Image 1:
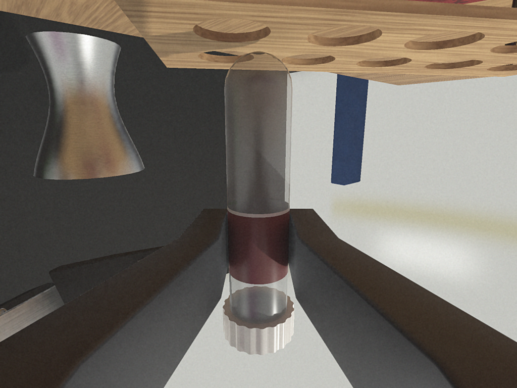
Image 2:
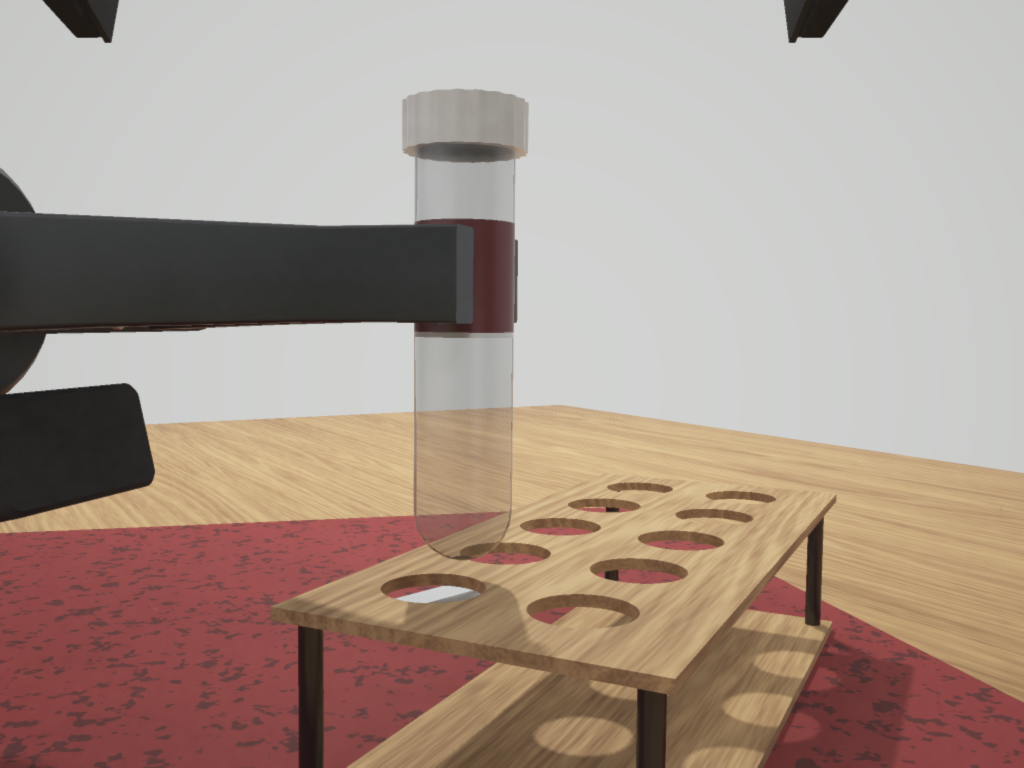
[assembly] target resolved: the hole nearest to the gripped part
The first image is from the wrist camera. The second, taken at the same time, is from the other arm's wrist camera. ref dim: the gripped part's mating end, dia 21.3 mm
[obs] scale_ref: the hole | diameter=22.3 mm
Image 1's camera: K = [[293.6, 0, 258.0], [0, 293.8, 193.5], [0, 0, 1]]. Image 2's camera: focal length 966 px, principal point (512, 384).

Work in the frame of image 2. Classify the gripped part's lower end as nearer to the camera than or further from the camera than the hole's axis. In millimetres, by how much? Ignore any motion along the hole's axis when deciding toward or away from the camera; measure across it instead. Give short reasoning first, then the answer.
Image 2: tip at (462, 558), hole at (433, 587)
Image 1: tip at (258, 52), hole at (232, 31)
Let g be the gap along the axis, d the offset away from image 2's camera, and s the offset to the right in image 2
s ≈ 6.2 mm
In image 2 it looks 6.2 mm out along the axis: 0.96 g + 0.27 d = 6.2
In image 1 it looks 7.9 mm across the axis (right is positive): 0.9 d + 0.43 s = 7.9
Solving: g = 4.8 mm, d = 5.8 mm
=> further, 5.8 mm
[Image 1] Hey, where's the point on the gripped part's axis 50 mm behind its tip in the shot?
(258, 210)
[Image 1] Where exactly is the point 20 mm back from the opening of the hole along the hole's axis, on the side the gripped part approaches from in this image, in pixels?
(233, 104)
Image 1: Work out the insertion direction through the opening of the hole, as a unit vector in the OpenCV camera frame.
[0.00, -0.97, -0.23]
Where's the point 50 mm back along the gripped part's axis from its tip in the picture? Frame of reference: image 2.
(464, 327)
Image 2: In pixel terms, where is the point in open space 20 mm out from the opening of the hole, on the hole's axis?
(434, 493)
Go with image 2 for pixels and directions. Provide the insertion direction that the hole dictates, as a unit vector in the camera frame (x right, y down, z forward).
[-0.01, 1.00, 0.07]
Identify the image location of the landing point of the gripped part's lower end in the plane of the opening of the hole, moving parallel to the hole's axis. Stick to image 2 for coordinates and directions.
(462, 579)
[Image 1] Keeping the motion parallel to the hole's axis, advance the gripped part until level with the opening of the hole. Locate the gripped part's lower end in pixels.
(258, 35)
